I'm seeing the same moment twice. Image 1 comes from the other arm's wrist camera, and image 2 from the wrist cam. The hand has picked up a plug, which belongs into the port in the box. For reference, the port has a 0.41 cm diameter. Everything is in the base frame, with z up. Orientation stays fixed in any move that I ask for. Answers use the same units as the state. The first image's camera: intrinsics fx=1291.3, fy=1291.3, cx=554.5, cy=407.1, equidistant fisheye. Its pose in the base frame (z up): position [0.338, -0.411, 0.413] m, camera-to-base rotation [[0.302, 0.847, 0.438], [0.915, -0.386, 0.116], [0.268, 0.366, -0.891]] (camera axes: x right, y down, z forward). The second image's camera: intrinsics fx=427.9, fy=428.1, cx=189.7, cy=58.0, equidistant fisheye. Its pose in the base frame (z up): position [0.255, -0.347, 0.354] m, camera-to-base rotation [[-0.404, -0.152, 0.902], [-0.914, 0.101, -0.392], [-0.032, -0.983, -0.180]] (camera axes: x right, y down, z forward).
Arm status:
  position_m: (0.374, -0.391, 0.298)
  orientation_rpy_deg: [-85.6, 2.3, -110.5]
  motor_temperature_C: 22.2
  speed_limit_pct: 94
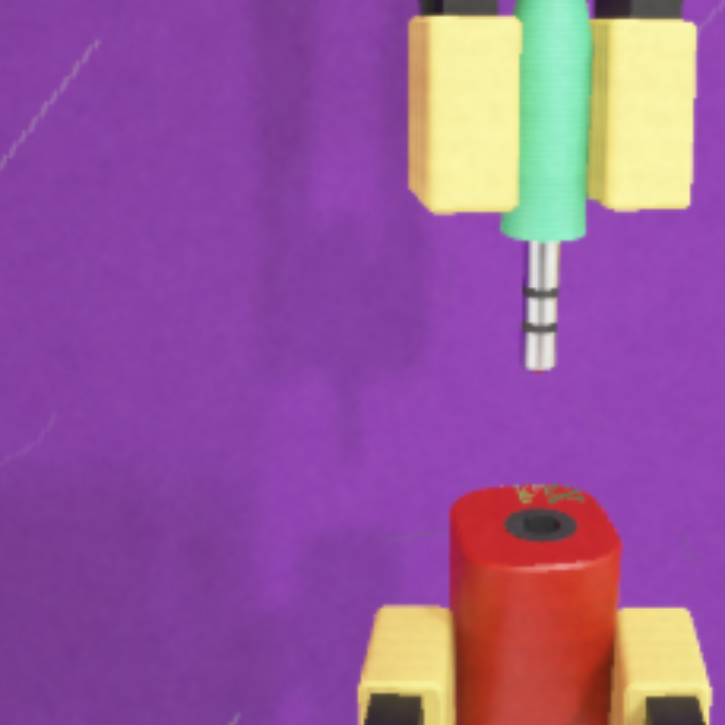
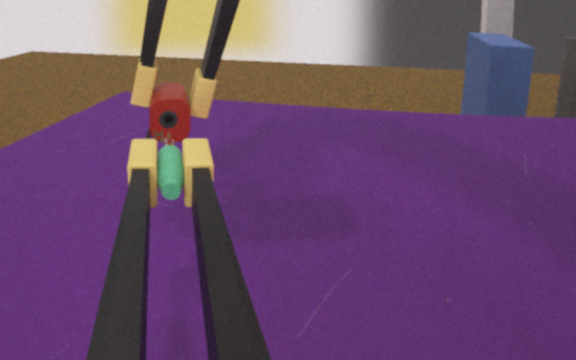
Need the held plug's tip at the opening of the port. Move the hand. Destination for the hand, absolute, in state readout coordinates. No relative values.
(0.389, -0.397, 0.301)

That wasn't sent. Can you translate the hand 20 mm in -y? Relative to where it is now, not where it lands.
(0.000, -0.020, 0.000)

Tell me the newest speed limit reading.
94%
